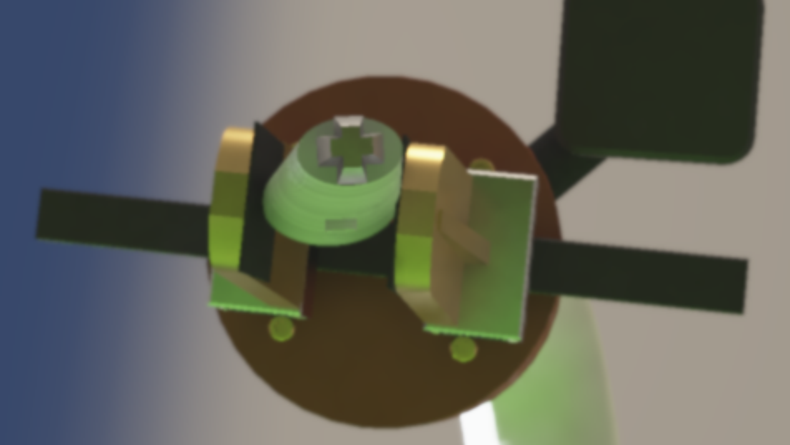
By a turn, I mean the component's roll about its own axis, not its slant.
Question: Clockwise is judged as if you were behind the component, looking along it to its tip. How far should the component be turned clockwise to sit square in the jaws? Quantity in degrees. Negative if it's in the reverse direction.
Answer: -9
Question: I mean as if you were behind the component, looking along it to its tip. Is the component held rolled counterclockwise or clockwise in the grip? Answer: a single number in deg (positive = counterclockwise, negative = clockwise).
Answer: -9
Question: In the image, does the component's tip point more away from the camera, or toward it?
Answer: Toward
